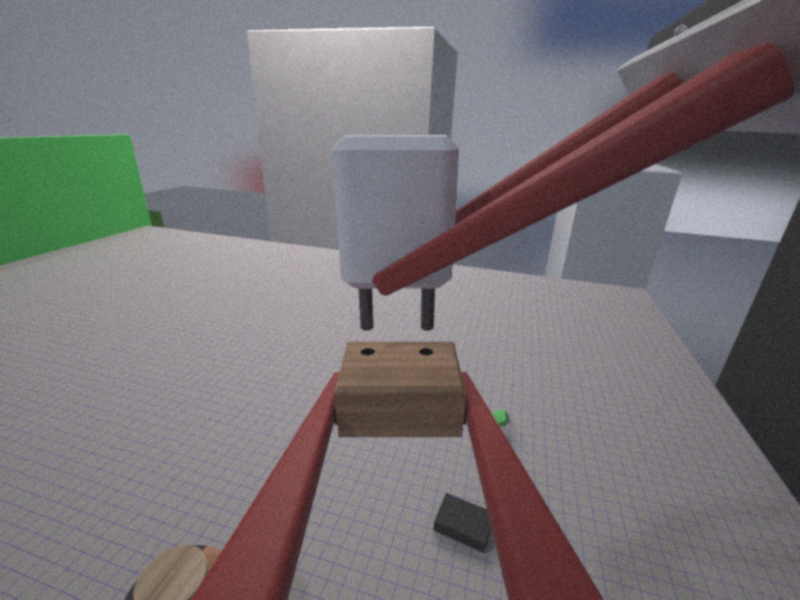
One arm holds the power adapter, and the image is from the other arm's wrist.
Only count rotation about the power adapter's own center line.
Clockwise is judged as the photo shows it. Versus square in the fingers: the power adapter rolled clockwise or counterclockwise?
counterclockwise

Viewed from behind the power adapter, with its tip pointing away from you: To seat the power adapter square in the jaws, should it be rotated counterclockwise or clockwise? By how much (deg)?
clockwise, 14°

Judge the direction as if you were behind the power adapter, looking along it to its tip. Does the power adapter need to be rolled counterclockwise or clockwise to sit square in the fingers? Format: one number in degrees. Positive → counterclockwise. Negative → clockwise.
-14

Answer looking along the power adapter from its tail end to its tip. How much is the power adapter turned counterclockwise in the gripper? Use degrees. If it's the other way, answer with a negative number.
14
